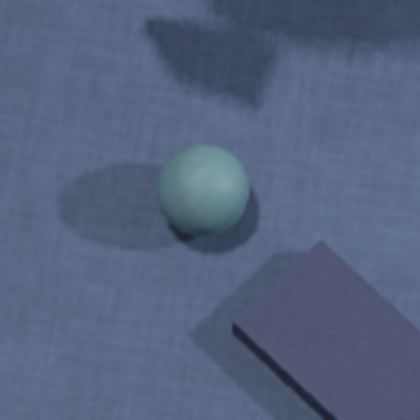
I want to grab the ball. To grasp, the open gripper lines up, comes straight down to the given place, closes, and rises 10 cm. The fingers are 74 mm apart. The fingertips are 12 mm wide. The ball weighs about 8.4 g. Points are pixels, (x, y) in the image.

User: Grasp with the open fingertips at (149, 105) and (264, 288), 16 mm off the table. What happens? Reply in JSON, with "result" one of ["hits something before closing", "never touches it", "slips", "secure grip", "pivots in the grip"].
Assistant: {"result": "secure grip"}
